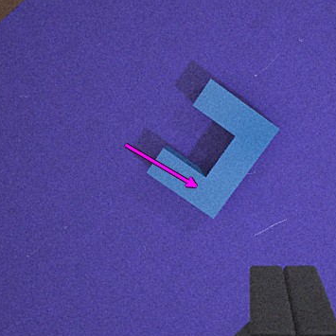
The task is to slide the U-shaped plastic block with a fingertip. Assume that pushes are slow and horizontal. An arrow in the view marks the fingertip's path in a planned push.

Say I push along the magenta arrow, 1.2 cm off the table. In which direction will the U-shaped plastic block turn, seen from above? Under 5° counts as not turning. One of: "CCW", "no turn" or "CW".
CCW

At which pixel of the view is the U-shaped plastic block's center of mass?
[218, 153]

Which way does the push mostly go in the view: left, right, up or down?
right

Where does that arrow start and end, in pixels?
From [126, 145] to [195, 185]
